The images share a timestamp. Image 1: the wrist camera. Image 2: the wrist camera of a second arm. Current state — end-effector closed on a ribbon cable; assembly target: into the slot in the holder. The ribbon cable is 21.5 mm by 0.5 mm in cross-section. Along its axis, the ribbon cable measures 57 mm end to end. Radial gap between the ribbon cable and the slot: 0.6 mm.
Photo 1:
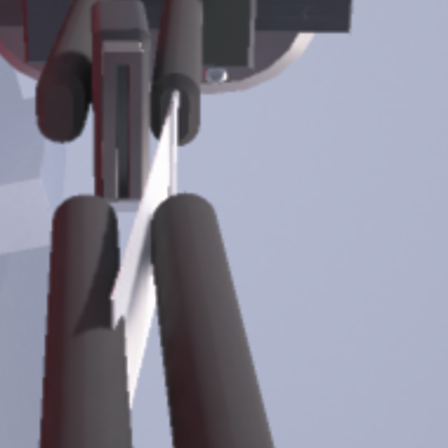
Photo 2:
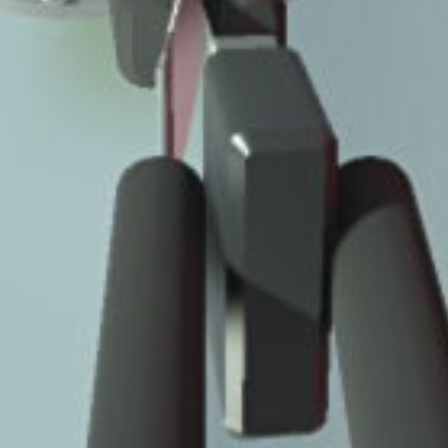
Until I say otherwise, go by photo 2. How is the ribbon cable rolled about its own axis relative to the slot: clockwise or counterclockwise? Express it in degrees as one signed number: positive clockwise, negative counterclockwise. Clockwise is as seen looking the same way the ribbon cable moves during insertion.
0
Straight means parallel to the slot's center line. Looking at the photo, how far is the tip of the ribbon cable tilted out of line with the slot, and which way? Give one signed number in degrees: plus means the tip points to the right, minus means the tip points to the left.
-11°
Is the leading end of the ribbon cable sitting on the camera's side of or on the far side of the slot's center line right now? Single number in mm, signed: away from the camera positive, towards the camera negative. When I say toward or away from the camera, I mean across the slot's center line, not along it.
0.5
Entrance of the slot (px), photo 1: (122, 134)
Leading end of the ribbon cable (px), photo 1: (174, 157)
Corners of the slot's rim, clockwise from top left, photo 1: (116, 65), (128, 65), (128, 199), (117, 200)
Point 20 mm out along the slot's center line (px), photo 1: (128, 193)
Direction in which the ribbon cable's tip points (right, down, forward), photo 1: [0.18, -0.36, 0.91]
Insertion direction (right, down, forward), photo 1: [-0.01, -0.37, 0.93]
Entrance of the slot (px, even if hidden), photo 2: (242, 164)
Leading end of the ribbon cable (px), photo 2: (160, 167)
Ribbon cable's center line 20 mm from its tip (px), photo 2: (179, 84)
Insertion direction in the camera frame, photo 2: [0.11, 0.38, -0.92]
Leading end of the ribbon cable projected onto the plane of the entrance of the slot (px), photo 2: (164, 187)
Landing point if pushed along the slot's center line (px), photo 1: (172, 145)
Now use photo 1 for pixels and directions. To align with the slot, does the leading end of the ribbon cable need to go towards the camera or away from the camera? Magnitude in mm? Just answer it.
3.1 mm towards
